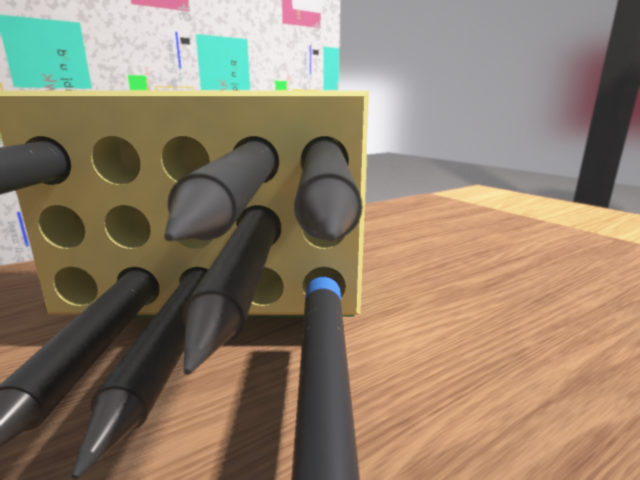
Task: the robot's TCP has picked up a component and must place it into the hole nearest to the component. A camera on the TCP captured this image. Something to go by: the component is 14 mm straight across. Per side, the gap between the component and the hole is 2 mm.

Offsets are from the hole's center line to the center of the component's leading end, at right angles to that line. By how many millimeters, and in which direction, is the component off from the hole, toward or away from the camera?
1 mm away from the camera

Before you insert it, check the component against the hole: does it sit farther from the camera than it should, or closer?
Farther

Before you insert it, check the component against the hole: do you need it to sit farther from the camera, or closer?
Closer
